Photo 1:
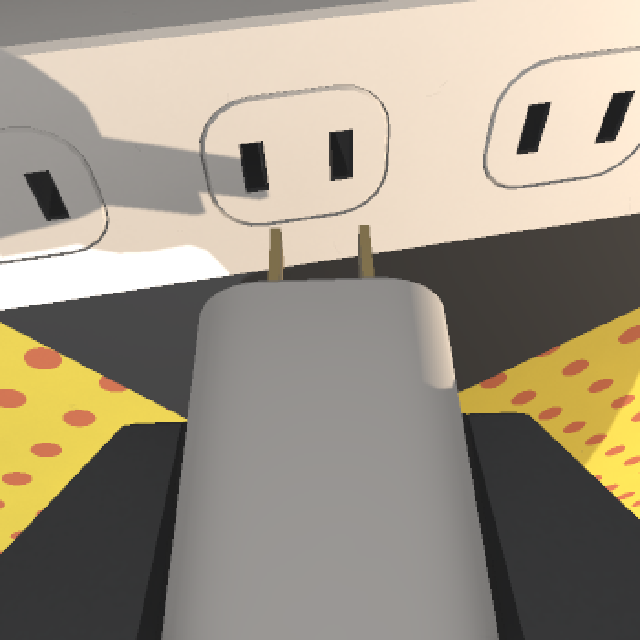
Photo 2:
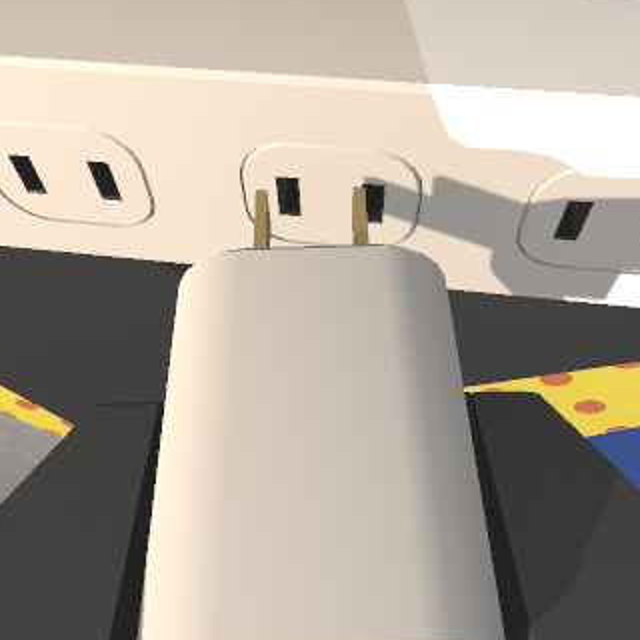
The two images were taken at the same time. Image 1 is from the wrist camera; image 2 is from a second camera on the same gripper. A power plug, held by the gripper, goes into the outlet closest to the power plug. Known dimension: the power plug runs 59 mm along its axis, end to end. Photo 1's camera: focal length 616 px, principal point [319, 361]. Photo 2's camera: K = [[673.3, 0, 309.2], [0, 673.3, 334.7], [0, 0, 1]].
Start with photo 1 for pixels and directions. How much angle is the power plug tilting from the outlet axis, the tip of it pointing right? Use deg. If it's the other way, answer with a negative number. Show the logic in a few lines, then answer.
Tip at [320, 240]
50 mm back along its center line: [328, 593]
If it were straight, that would be at [409, 578]
The difference has a component of 82.5 px left
At about 9.95 px/mm, that's 82.5 / 9.95 = 8.3 mm
Its tail end leans asin(8.3 / 50) = 10° that way, so its tip points right
Final answer: 10
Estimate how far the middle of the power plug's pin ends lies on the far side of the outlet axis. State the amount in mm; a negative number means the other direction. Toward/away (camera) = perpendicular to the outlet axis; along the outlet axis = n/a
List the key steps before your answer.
Photo 1: tip at [320, 240], outlet at [297, 161]
Photo 2: tip at [310, 203], outlet at [330, 200]
Let g be the gap along the axis, d the offset away from photo 1's camera, and s the offset to the right in photo 1
s ≈ 0.3 mm
In photo 1 it looks 11.4 mm out along the axis: 0.59 g + 0.81 d = 11.4
In photo 2 it looks 0.9 mm out along the axis: 0.74 g - 0.65 d + 0.19 s = 0.9
Solving: g = 8.2 mm, d = 8.1 mm
Final answer: 8.1
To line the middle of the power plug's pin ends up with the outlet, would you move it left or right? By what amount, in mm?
left, 0.3 mm
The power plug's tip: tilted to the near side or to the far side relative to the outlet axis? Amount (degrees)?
near side, 1°
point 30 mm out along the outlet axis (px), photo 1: [338, 316]
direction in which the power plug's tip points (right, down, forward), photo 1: [-0.02, -0.83, 0.56]
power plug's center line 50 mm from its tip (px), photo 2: [319, 589]
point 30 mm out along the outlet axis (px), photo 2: [300, 374]
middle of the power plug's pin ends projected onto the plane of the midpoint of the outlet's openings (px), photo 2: [318, 160]
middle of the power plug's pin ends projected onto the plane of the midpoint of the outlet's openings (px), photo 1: [311, 204]
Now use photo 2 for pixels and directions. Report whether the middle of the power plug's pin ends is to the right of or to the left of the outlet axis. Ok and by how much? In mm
left, 2.7 mm
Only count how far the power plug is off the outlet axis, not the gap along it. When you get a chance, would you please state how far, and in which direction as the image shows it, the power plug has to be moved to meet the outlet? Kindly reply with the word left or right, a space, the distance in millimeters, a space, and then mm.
right 2.7 mm
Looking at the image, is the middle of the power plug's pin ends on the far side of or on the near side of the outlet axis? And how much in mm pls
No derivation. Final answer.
near side, 7.7 mm
